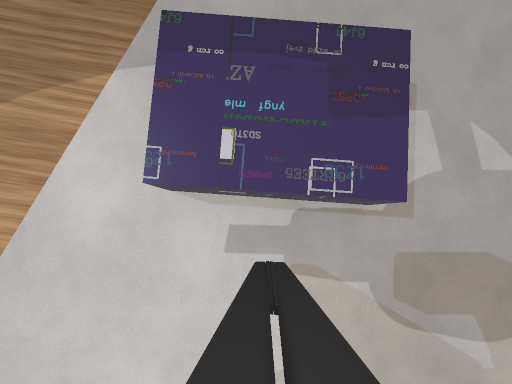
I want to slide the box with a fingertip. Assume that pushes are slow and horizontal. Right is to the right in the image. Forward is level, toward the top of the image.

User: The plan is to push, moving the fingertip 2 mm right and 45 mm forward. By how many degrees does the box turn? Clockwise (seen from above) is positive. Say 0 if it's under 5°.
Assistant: 0
